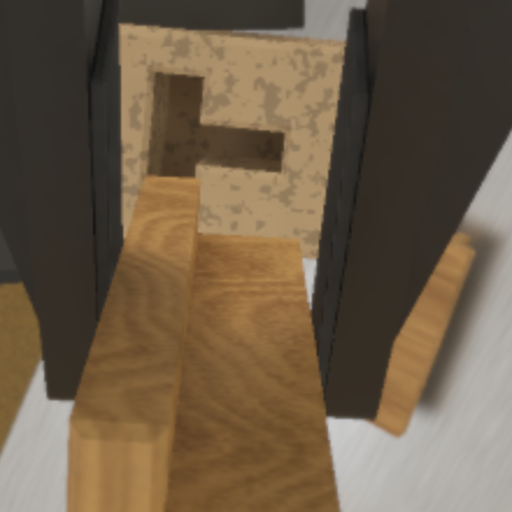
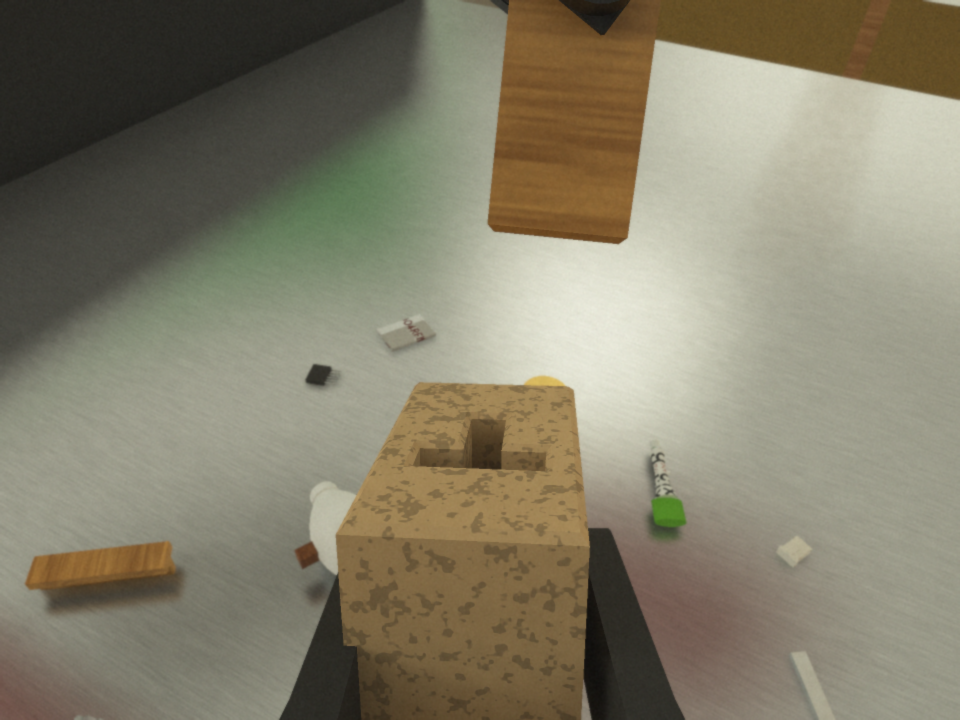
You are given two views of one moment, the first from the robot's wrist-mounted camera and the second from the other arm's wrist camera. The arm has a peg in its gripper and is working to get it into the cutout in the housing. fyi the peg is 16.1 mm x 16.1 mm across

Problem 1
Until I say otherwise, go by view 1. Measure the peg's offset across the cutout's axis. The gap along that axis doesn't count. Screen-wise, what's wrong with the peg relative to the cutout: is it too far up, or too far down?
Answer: It's too far down on the screen.
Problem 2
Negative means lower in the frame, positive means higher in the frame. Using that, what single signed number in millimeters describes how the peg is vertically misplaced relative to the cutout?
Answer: -8.8 mm
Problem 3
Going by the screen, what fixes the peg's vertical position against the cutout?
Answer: Bring it higher
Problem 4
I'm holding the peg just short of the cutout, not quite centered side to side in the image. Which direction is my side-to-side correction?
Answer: Leftward.
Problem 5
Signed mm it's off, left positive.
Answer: -3.5 mm
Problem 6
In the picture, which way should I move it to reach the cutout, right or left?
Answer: left
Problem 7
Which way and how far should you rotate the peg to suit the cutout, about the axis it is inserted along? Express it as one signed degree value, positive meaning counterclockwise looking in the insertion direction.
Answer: -2°
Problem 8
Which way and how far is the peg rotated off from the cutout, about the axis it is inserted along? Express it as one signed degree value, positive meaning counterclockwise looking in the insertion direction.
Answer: +2°
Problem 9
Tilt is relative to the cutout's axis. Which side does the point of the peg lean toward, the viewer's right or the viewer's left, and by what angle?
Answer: The viewer's left, 5°
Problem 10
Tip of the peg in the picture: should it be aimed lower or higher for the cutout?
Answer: lower
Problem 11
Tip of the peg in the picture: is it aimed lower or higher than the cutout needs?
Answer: higher
